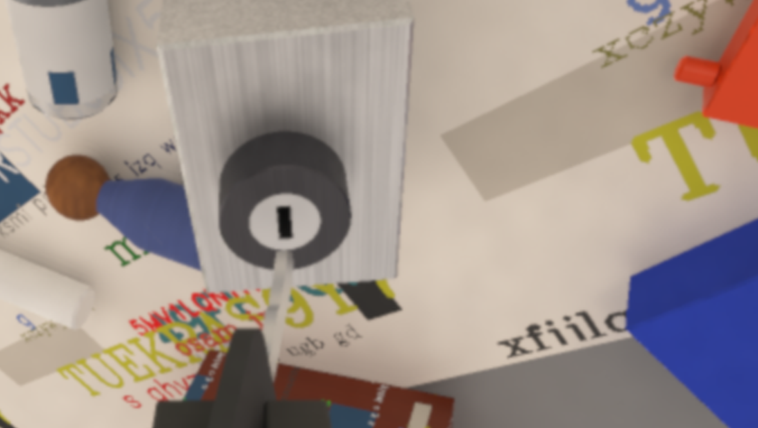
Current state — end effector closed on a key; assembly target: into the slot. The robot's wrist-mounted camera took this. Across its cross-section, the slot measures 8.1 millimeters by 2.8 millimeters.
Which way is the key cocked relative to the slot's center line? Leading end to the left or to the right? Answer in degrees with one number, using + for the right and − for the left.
9

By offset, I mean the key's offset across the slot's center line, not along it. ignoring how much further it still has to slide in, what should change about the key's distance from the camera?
make it closer

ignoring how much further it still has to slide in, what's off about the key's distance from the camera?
it's too far

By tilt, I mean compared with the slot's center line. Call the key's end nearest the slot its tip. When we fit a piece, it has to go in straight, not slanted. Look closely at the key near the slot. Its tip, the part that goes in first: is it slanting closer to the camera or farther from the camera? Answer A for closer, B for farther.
B
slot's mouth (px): [284, 222]
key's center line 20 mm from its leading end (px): [272, 327]
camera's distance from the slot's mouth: 14.6 cm
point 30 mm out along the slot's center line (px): [291, 340]
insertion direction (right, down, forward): [0.00, -0.76, 0.65]

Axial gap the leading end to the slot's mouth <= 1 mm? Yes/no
no
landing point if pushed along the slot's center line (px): [285, 233]
